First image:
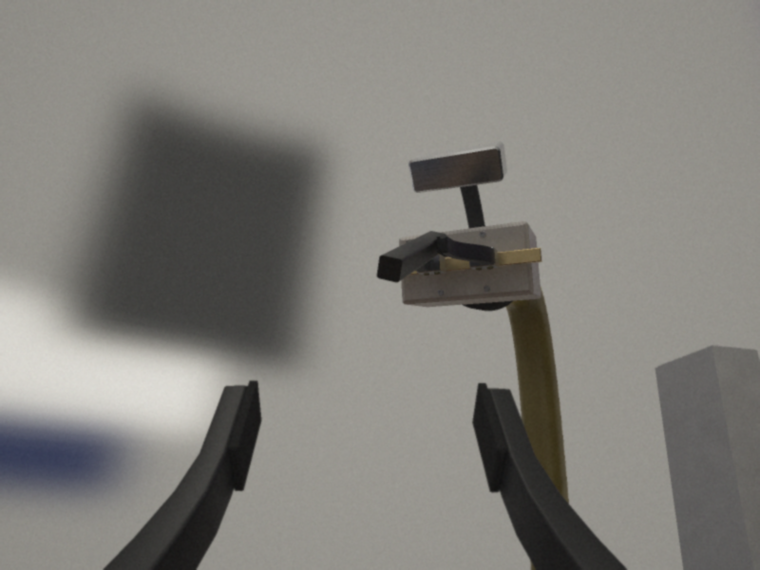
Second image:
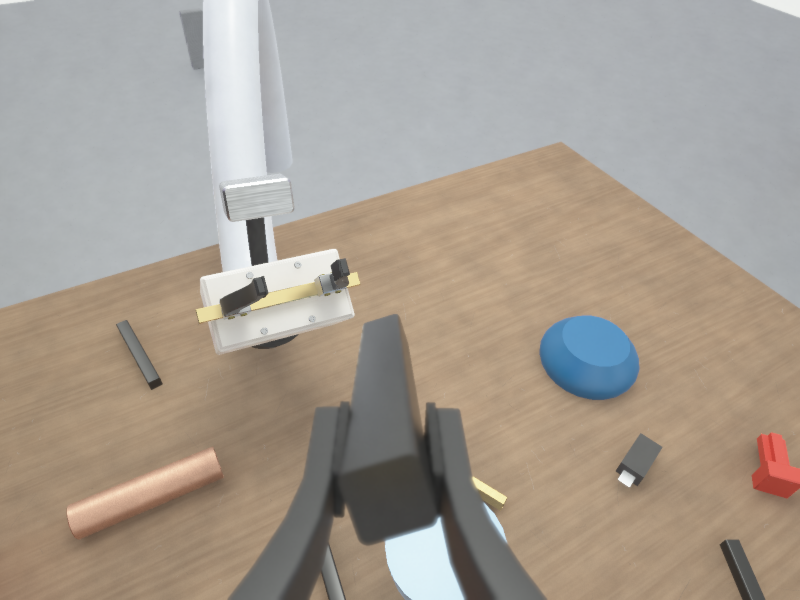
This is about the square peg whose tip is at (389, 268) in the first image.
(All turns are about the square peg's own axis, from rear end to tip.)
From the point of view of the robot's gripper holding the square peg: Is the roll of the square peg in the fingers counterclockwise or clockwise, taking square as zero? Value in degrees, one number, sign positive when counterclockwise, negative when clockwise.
18
